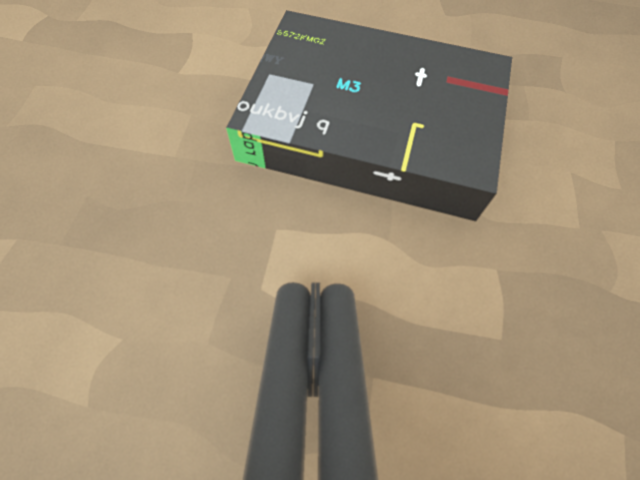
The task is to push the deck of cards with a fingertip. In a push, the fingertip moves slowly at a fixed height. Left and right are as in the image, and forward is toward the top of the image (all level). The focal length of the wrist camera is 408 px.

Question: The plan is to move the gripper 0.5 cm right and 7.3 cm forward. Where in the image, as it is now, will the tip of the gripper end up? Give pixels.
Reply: (330, 106)

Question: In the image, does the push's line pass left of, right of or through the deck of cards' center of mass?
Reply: Left of it

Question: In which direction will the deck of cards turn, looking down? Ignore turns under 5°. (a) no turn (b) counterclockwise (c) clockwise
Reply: c

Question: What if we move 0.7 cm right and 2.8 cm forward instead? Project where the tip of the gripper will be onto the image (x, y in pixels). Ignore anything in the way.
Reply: (338, 214)
